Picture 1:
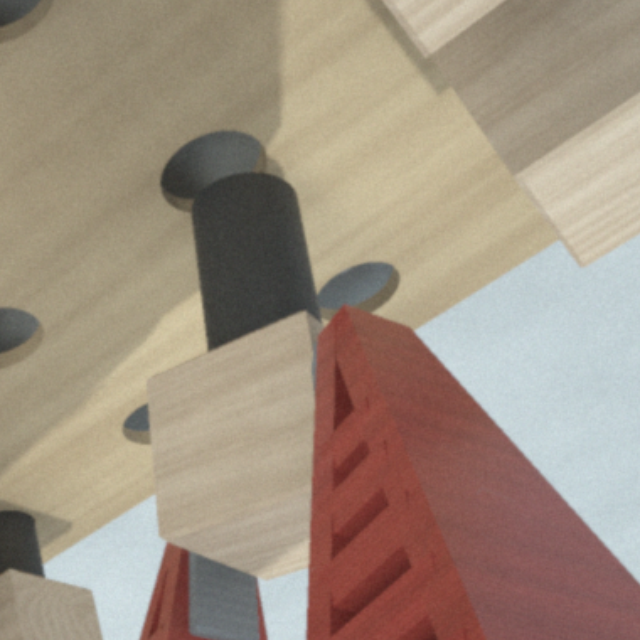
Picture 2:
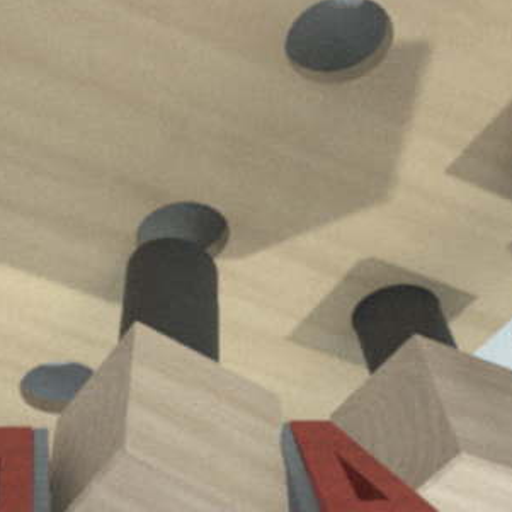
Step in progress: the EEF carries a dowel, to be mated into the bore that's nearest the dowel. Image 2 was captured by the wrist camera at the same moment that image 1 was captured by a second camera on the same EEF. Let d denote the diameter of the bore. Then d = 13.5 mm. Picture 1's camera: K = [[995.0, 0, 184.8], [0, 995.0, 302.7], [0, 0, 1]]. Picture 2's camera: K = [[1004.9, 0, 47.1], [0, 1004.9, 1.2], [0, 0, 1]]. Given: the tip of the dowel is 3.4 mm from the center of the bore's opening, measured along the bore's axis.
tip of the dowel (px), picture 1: (244, 207)
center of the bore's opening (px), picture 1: (214, 173)
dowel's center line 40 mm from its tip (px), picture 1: (294, 520)
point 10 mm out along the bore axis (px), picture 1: (239, 232)
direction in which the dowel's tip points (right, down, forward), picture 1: [-0.09, -0.83, 0.55]
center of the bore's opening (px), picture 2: (182, 236)
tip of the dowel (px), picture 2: (172, 274)
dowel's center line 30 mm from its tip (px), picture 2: (163, 448)
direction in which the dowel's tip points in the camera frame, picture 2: [0.14, -0.43, 0.89]
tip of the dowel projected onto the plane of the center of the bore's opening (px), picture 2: (169, 256)
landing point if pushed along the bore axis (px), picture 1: (236, 188)
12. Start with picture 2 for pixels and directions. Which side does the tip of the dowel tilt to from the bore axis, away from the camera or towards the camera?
away
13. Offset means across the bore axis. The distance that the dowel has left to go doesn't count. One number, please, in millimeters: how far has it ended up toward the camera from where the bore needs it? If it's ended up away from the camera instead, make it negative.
-3.7 mm
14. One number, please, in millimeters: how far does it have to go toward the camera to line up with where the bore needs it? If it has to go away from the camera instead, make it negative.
+3.7 mm
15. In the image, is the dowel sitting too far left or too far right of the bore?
Left
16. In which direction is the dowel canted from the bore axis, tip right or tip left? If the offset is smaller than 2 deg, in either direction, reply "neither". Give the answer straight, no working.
right
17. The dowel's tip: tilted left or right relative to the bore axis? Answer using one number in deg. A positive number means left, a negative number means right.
-8
